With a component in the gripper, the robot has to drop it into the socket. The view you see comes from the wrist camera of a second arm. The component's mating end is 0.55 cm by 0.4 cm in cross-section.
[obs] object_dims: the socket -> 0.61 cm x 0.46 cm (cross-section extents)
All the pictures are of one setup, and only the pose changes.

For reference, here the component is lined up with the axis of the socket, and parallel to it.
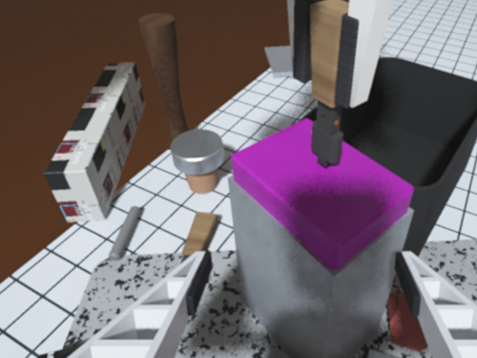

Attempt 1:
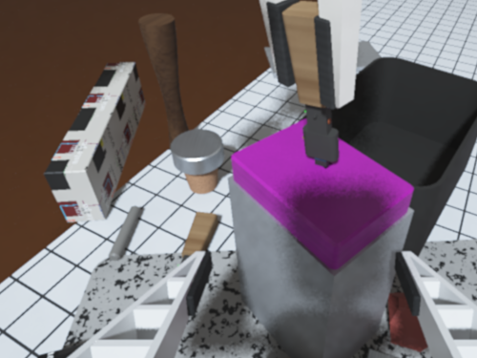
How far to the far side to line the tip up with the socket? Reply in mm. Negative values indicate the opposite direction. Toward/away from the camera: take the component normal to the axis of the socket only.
0.8

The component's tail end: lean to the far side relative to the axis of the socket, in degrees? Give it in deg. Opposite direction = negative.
-1.2
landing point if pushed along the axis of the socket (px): (322, 164)

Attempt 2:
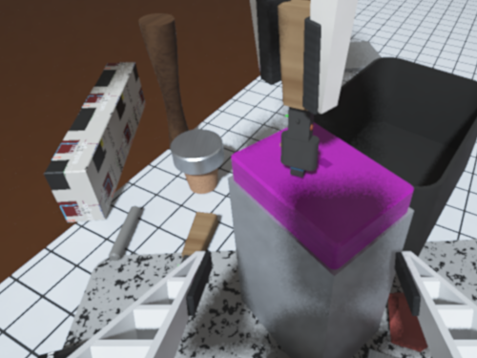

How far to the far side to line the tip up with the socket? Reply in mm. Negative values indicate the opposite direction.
10.4

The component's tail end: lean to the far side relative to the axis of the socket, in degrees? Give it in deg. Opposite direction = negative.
4.0
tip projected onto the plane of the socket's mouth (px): (297, 177)

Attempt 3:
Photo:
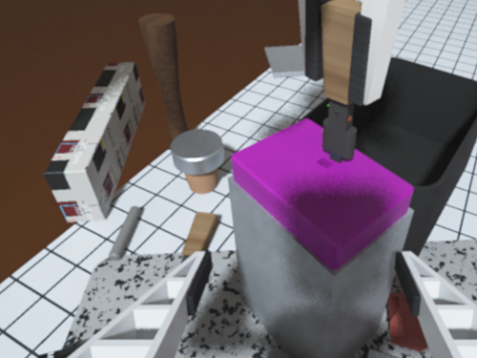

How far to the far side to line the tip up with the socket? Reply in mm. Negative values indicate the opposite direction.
-3.4

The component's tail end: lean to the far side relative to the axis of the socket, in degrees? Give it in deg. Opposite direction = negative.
-0.8
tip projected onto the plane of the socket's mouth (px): (337, 159)
